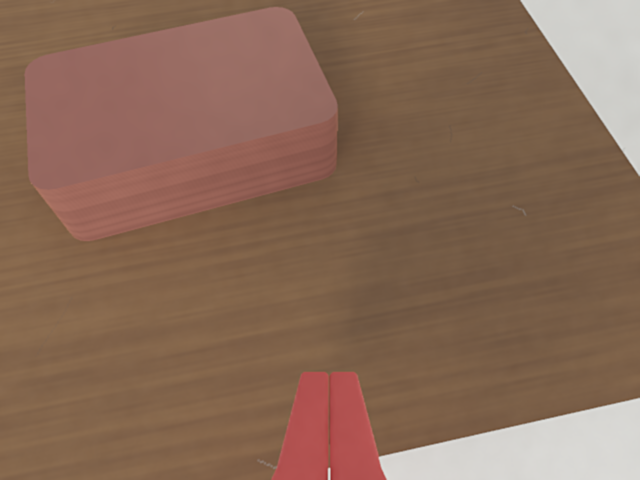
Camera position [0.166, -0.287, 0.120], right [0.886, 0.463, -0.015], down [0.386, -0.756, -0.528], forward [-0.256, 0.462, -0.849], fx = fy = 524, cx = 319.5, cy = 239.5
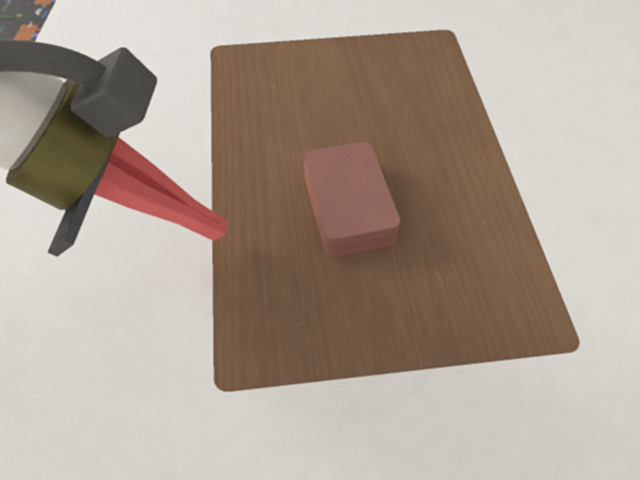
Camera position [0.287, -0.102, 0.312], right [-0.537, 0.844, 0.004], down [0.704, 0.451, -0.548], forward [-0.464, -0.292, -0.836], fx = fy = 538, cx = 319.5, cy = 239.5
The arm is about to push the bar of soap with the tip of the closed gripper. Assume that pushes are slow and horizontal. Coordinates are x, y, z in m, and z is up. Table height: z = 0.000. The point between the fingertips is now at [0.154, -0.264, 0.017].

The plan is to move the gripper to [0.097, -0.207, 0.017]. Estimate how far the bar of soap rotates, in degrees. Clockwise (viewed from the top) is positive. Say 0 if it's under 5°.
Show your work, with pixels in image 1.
The push goes from [329, 406] to [235, 119].
In image 1, it goes mostly up.
The center of mass is at [186, 117]. Projected to the push's height, it's at [181, 102].
The push's line passes right of the center of mass.
Pushing up, right of the center of mass, turns it counterclockwise.
Answer: -14

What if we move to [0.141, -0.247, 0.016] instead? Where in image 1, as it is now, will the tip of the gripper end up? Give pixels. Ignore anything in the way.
[312, 309]

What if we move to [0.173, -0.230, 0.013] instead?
[480, 313]

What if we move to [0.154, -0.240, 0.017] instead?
[379, 307]

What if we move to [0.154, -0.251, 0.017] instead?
[358, 351]

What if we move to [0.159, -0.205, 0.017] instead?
[459, 196]

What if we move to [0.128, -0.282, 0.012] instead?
[171, 435]
